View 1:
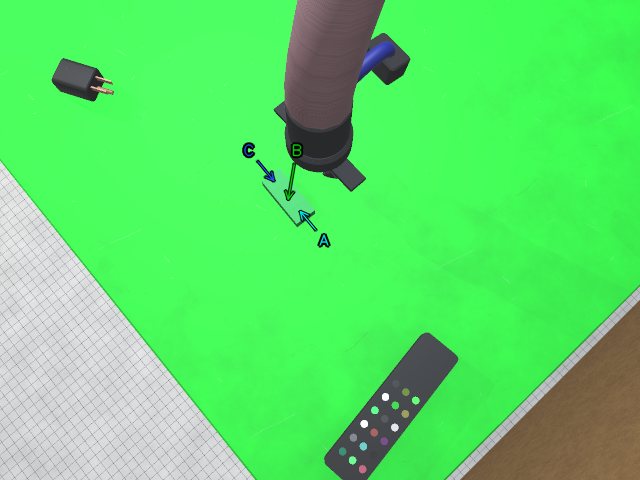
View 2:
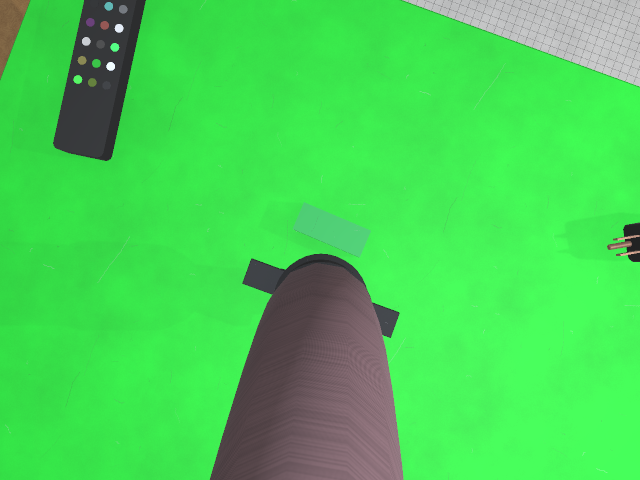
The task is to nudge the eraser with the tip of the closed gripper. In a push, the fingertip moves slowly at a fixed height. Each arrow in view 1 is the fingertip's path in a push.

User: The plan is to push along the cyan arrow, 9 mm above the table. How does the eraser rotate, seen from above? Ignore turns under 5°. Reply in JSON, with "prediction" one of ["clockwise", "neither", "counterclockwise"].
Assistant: {"prediction": "neither"}
